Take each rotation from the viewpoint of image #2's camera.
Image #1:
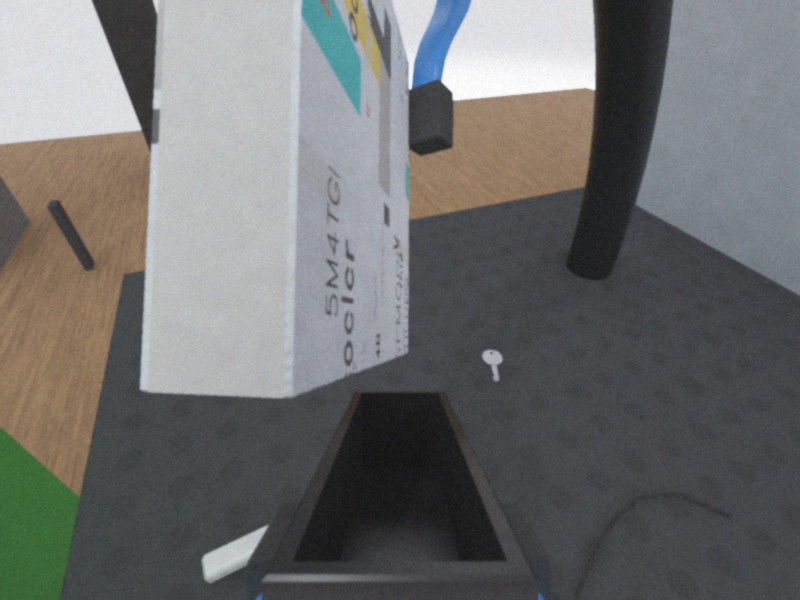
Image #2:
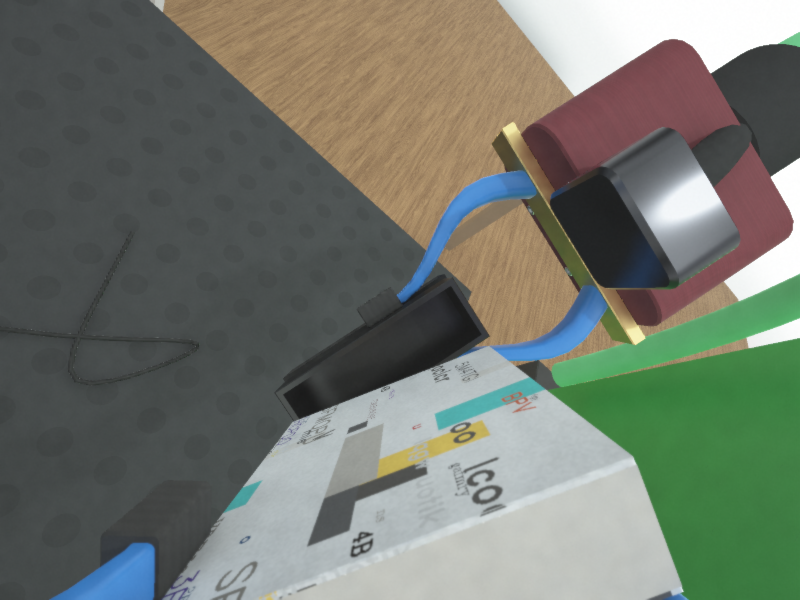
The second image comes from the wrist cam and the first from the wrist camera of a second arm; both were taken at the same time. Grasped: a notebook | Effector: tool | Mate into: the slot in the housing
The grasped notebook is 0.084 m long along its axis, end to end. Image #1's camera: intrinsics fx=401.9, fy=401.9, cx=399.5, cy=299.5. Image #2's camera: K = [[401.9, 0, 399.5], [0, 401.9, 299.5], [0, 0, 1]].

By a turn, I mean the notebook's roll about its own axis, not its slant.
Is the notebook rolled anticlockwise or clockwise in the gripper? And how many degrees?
Anticlockwise, 23 deg

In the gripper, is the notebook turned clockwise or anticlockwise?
Anticlockwise
